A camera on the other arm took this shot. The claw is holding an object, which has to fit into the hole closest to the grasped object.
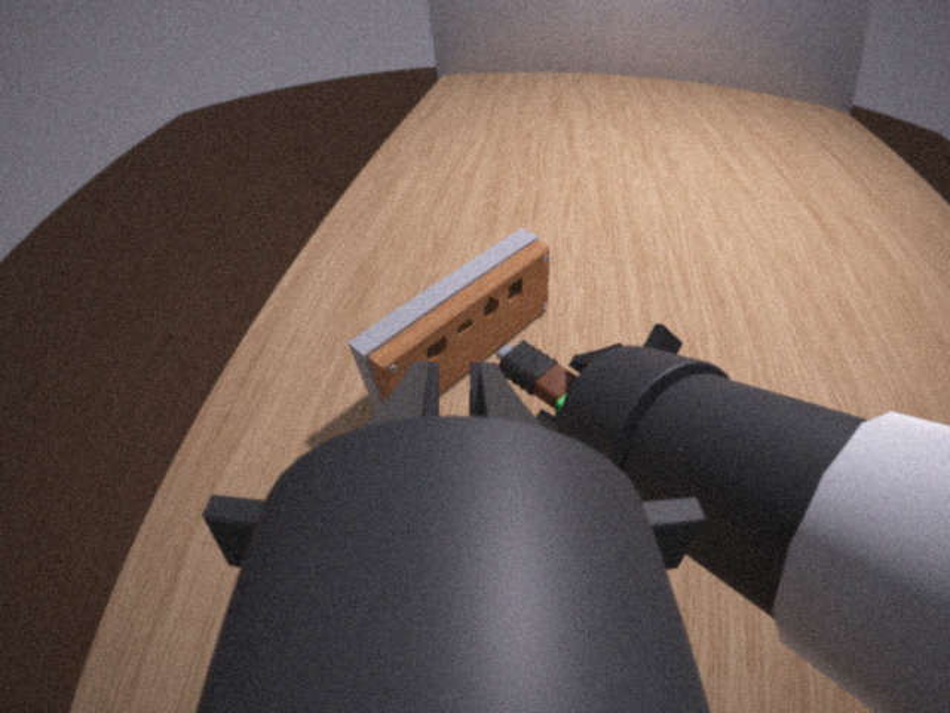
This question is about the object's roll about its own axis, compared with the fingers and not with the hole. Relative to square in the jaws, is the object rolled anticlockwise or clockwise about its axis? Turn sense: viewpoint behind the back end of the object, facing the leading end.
clockwise

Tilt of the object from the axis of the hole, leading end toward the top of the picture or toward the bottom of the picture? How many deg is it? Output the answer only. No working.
0 degrees

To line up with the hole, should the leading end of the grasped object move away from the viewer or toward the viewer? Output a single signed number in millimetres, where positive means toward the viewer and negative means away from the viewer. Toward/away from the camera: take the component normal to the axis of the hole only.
-0.5

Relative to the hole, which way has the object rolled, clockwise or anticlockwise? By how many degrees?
Can't tell exactly from this view: probably between 17 degrees clockwise and 16 degrees anticlockwise. I'd look again from closer, or from another side.

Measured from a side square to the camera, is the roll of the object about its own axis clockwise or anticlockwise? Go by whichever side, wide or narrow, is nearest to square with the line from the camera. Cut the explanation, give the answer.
clockwise
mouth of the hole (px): (465, 327)
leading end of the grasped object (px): (501, 350)
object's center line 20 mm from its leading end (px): (530, 368)
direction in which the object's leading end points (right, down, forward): [-0.69, -0.48, 0.54]
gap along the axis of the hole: 28.4 mm
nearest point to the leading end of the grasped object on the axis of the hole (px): (501, 350)
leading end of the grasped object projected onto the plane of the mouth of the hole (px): (465, 326)
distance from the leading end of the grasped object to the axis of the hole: 0.6 mm
